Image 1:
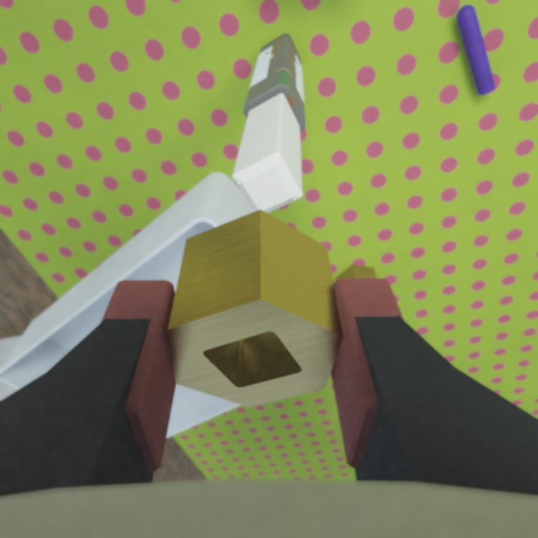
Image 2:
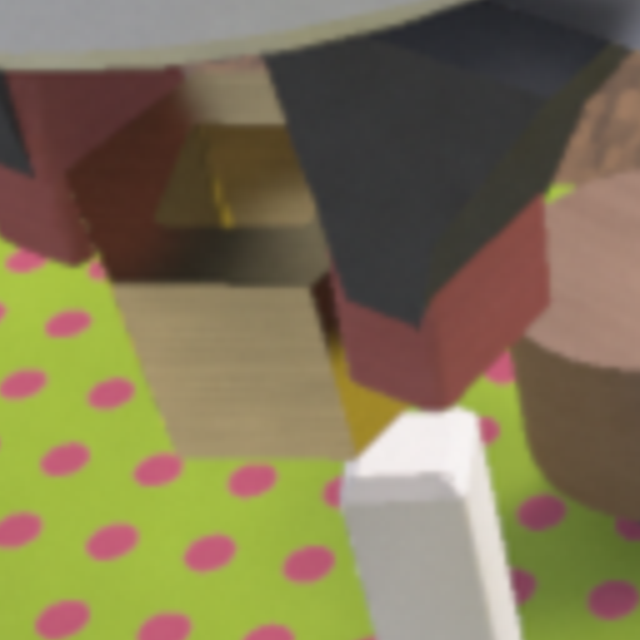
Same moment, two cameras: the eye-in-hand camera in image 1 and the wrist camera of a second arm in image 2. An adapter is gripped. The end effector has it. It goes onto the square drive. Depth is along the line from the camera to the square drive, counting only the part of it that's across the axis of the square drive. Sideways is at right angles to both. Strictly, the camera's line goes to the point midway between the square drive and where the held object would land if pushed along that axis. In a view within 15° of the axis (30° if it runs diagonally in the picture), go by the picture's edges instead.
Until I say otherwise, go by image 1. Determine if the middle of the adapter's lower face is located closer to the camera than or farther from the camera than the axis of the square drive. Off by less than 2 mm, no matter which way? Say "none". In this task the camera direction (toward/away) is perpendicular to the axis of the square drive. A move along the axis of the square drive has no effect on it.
farther
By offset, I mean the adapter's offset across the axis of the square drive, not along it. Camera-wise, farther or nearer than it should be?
Farther
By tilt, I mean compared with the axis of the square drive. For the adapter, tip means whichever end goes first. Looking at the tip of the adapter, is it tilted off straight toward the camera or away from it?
Toward
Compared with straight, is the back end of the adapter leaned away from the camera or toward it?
Away from the camera
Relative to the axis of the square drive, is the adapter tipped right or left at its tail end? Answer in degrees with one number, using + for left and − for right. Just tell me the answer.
-4
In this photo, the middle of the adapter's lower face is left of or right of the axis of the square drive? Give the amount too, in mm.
1 mm left
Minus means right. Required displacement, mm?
-1 mm
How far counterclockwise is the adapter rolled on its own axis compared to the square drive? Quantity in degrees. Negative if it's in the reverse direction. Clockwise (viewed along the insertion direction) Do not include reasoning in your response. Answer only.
-4
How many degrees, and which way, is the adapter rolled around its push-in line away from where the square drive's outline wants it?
4° clockwise.
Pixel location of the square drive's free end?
(267, 190)
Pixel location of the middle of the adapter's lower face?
(254, 270)
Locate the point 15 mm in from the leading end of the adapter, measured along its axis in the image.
(254, 327)
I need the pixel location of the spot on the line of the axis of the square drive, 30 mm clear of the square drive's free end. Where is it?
(259, 271)
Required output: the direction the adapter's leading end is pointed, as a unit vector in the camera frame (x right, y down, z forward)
[-0.01, -0.70, 0.72]
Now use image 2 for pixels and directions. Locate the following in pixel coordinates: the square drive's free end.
(406, 443)
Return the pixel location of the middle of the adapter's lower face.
(301, 348)
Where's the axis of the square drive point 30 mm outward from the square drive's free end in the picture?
(352, 213)
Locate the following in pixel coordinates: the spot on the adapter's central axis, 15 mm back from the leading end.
(267, 234)
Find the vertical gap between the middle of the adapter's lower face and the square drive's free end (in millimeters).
19
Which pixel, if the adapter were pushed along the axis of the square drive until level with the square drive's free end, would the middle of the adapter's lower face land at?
(340, 493)
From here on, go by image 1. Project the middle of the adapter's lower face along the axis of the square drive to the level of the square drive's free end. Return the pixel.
(260, 221)
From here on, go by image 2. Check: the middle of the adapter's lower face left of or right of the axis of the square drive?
left
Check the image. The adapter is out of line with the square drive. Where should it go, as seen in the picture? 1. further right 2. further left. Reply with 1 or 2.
1
